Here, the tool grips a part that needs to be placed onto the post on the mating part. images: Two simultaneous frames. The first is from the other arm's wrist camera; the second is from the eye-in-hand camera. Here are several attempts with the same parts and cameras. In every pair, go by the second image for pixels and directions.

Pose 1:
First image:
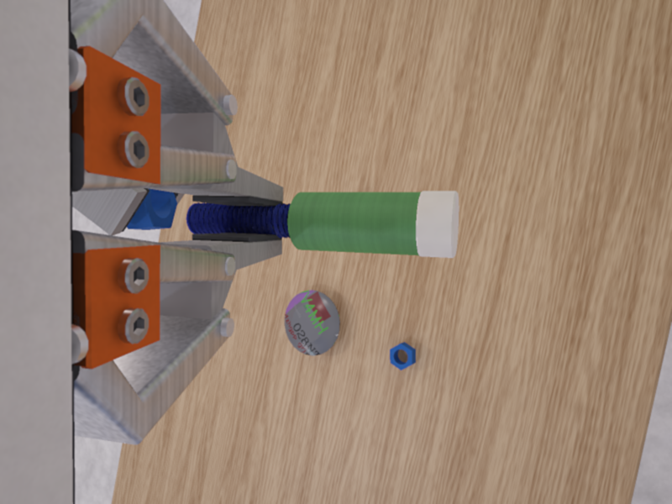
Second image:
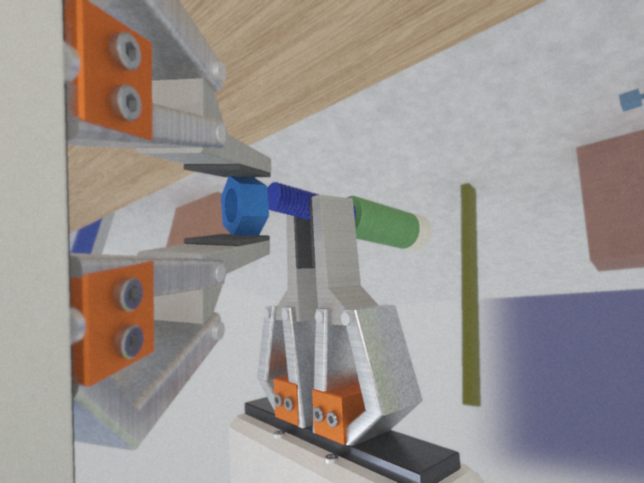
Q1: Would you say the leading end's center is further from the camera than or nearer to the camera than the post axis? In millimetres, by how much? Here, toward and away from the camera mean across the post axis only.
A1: 8 mm nearer
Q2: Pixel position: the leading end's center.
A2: x=257, y=206
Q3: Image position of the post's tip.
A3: x=271, y=195

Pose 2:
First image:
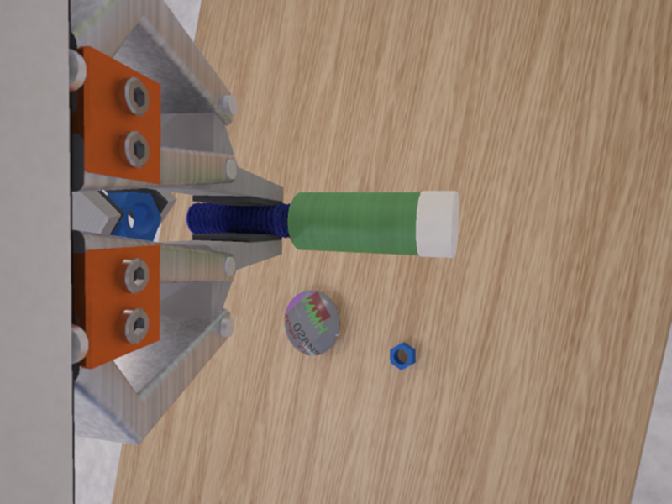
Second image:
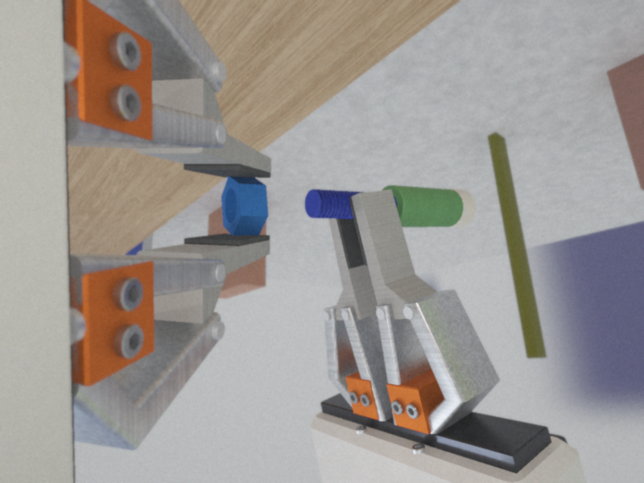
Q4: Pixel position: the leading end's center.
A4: x=257, y=206
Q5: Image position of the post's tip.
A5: x=311, y=203
